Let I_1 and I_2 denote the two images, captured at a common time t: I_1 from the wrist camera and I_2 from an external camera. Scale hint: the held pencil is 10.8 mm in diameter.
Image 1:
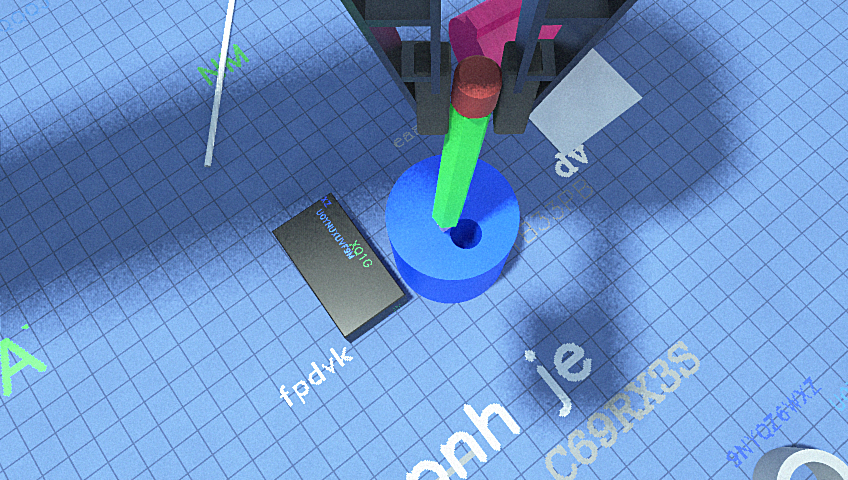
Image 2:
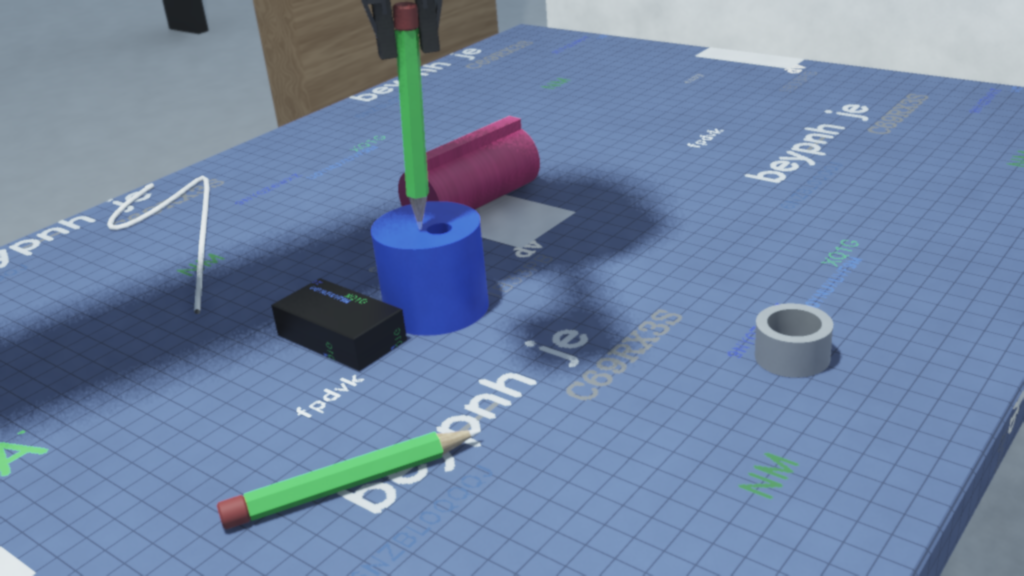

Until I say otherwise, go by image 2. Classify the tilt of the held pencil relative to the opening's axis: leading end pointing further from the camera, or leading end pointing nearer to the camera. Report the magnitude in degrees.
nearer, 1 deg
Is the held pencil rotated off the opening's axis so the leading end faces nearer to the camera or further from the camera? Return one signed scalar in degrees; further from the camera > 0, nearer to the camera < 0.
-1
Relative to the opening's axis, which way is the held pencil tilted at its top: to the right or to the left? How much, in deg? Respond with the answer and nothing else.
right, 3 deg
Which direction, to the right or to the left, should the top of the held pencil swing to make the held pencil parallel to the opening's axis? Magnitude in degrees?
left, 3 deg
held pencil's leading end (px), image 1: [442, 231]
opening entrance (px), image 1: [466, 233]
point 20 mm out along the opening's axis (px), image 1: [468, 216]
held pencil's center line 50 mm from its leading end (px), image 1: [454, 179]
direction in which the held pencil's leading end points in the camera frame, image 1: [-0.05, 0.30, 0.95]
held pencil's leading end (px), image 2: [420, 229]
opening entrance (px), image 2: [439, 228]
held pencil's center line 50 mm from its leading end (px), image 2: [413, 129]
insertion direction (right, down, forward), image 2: [0.08, 0.87, 0.49]
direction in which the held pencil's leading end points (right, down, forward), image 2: [0.02, 0.88, 0.47]
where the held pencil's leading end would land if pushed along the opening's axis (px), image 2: [420, 231]
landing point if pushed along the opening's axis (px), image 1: [442, 232]
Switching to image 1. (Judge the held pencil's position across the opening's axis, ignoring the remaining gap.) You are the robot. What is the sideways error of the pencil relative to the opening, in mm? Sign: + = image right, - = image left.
-9.1 mm
